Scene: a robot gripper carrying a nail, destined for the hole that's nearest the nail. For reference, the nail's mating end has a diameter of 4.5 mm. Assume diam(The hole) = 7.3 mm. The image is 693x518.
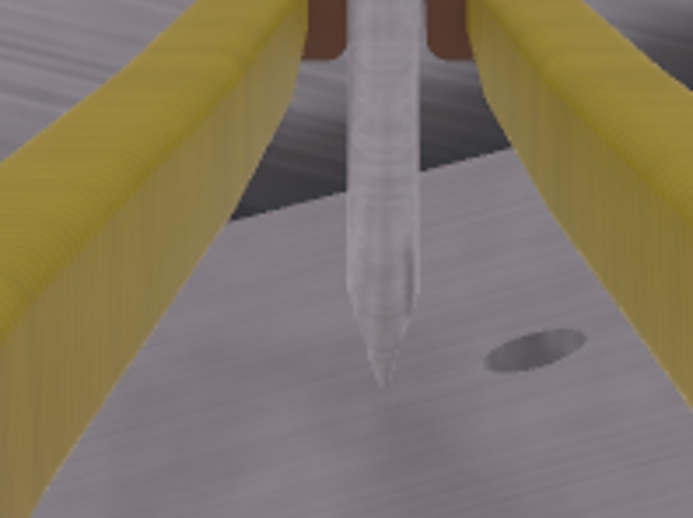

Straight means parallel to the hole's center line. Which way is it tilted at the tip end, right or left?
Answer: left
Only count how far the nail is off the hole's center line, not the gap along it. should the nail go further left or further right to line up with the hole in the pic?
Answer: further right
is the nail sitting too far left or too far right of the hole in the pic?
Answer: too far left
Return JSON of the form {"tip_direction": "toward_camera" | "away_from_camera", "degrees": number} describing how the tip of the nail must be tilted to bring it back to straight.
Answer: {"tip_direction": "toward_camera", "degrees": 14}
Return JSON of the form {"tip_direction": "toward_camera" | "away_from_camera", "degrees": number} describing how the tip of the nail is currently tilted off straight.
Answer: {"tip_direction": "away_from_camera", "degrees": 14}
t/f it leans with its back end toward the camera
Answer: true
